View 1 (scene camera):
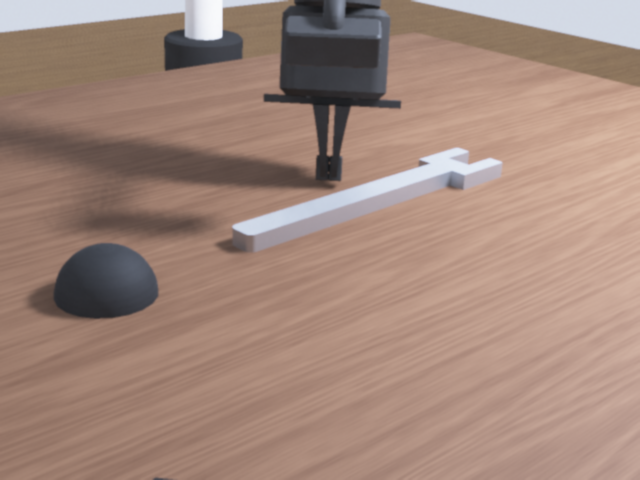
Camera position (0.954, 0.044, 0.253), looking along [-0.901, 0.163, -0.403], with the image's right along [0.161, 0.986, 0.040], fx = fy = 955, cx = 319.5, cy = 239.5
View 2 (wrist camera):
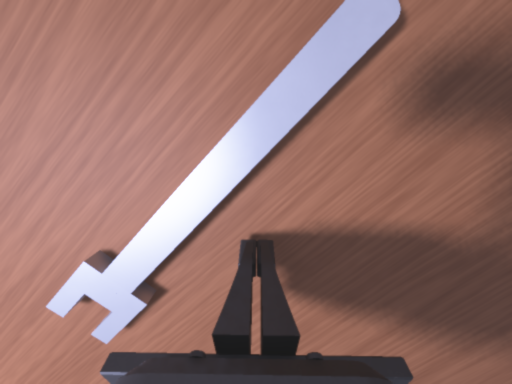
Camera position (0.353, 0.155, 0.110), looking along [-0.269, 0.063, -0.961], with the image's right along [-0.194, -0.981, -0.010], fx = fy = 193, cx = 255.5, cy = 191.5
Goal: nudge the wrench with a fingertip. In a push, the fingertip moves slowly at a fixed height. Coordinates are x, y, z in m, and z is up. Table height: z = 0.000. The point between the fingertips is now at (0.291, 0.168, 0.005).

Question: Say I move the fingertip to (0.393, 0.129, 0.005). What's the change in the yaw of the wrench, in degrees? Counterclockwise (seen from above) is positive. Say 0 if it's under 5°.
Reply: 12

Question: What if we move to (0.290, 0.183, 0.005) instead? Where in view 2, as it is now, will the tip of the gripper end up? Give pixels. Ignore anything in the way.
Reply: (234, 250)

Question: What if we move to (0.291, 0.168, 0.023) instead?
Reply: (256, 264)

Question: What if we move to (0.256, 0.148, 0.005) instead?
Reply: (297, 287)

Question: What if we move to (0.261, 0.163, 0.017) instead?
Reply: (274, 298)
